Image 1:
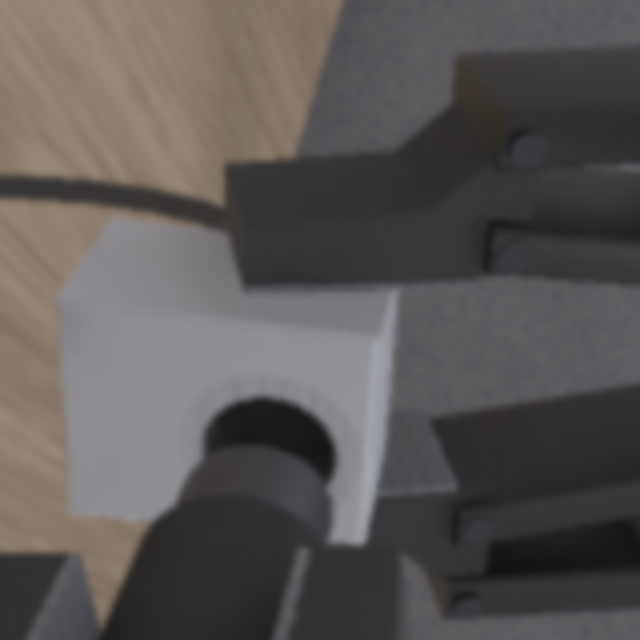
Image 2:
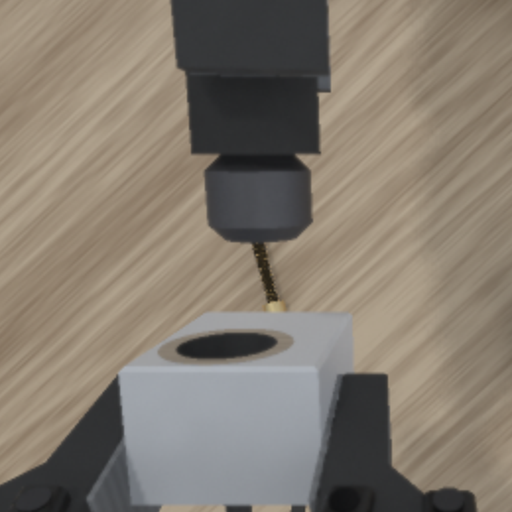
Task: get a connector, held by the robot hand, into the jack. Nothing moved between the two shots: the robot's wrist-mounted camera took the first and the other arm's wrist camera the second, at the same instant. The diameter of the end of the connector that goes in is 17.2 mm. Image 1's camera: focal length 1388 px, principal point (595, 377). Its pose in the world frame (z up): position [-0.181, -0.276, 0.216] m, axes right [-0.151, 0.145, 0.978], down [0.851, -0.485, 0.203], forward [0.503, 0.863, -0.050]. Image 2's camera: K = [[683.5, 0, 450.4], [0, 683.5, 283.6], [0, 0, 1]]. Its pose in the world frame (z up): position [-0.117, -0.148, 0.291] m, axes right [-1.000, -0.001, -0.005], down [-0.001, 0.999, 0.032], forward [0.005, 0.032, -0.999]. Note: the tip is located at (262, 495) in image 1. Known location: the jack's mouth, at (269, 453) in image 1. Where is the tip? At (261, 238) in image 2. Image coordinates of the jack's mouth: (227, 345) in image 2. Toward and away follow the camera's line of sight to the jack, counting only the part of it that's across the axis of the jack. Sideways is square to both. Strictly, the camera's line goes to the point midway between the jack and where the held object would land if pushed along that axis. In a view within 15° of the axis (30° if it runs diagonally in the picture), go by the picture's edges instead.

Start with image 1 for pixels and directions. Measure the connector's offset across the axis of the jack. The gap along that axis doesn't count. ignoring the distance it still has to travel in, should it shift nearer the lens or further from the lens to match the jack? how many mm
further from the lens, 8 mm
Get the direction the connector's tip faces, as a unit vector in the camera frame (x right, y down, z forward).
[-0.01, -0.51, 0.86]
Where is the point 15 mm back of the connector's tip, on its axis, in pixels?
(234, 580)
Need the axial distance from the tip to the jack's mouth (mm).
20 mm
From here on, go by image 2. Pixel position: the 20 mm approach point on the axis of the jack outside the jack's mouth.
(220, 234)
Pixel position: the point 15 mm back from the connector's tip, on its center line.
(257, 148)
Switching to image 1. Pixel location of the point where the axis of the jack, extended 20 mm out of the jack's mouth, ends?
(237, 550)
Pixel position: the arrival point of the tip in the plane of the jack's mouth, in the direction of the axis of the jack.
(292, 404)
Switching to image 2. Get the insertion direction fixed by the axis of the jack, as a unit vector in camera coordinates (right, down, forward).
[0.00, 0.98, 0.19]
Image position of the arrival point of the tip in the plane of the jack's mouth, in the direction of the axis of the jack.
(267, 349)
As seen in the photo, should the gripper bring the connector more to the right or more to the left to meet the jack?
It should bring it more to the left.
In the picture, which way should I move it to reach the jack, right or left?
left
